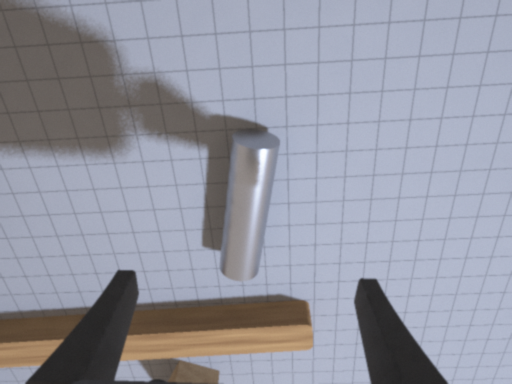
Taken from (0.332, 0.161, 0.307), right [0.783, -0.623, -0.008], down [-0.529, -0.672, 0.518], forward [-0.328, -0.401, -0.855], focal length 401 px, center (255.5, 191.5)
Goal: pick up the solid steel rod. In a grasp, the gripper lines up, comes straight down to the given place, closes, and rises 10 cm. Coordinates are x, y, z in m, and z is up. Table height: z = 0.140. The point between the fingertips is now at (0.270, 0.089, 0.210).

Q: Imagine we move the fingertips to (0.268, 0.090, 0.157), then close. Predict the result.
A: It slips out of the fingers as they lift.

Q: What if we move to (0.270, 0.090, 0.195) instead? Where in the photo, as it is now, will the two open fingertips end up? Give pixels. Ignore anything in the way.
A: (146, 249) and (345, 256)

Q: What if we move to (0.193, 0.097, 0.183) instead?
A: (22, 307) and (185, 312)

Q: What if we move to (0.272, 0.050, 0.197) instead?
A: (223, 313) and (405, 319)
